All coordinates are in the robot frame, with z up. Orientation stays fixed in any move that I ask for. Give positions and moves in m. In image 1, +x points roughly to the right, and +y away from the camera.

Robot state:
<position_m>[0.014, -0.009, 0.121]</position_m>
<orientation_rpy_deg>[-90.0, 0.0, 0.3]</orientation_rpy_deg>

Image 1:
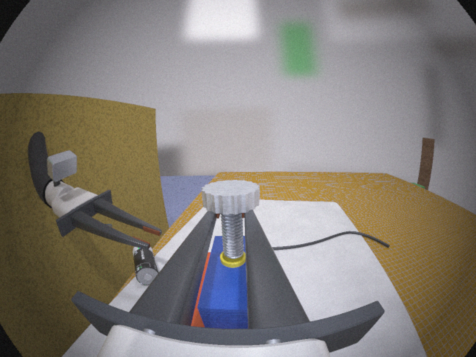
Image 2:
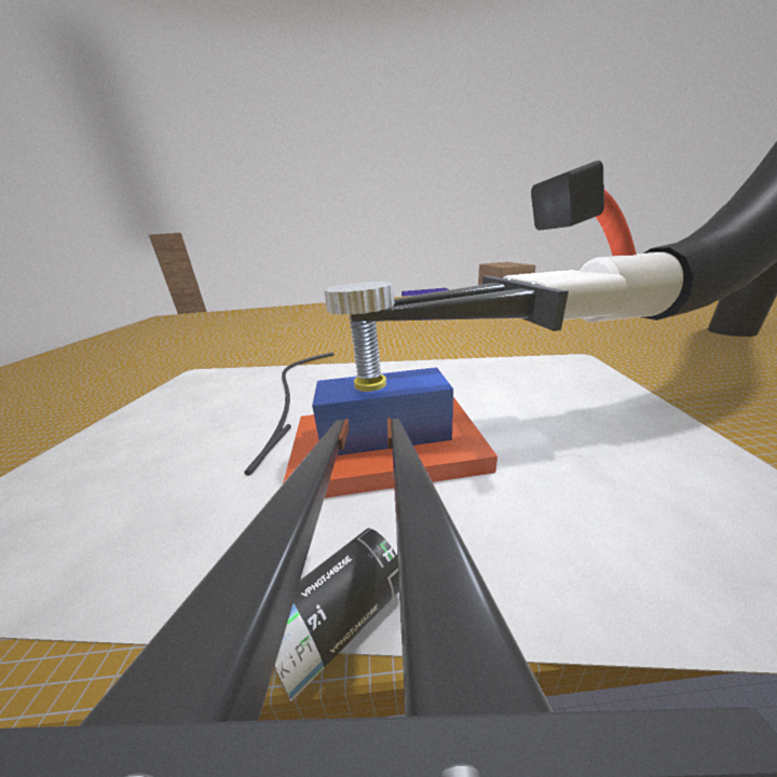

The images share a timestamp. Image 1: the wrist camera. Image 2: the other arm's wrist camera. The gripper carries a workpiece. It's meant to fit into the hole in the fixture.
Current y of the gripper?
-0.009 m

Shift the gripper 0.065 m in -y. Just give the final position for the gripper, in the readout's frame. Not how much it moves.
[0.014, -0.074, 0.121]
